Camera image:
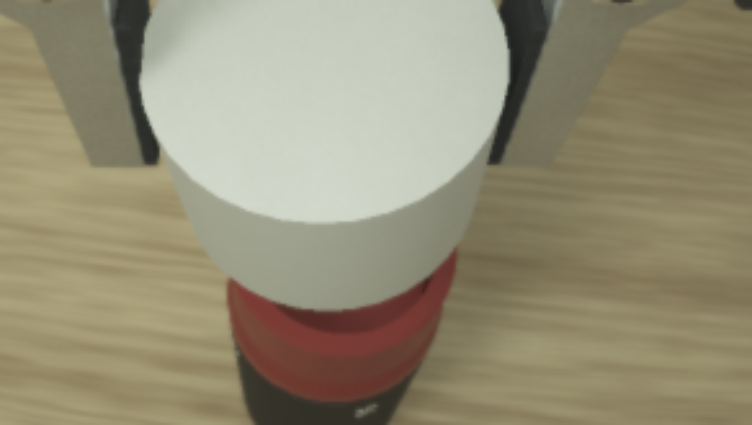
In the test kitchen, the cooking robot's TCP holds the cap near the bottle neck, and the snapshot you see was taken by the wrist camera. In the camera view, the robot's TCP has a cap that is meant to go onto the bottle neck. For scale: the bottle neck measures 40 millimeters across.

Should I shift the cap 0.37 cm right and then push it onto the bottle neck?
Not yet. Tilt the cap's top 4° right, pivoting on its bottom. Then make that move, and slide it straight on.
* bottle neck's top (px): (343, 242)
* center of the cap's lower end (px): (329, 168)
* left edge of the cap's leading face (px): (184, 154)
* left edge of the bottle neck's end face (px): (233, 228)
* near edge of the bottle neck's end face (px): (330, 349)
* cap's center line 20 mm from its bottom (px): (325, 97)
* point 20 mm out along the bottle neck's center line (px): (351, 192)
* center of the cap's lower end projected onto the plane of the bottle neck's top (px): (322, 240)
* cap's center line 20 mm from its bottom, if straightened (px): (336, 96)
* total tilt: 4°
